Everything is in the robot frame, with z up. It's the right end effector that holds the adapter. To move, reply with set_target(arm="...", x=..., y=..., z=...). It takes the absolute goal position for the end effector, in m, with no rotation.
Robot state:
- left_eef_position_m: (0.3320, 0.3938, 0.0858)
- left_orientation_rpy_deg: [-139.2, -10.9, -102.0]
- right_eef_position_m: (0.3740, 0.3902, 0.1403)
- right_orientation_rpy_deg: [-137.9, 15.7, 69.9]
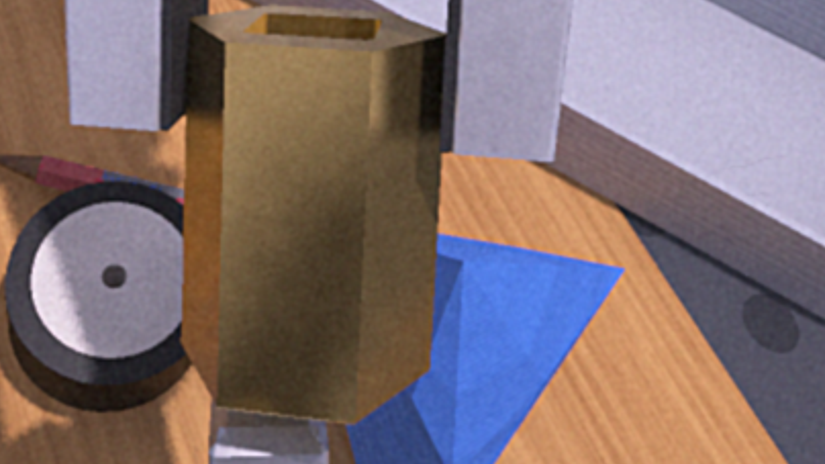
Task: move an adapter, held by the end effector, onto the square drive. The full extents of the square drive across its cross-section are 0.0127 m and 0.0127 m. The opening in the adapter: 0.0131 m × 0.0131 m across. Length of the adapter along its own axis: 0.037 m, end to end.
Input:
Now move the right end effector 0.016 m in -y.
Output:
set_target(arm="right", x=0.3740, y=0.3742, z=0.1403)
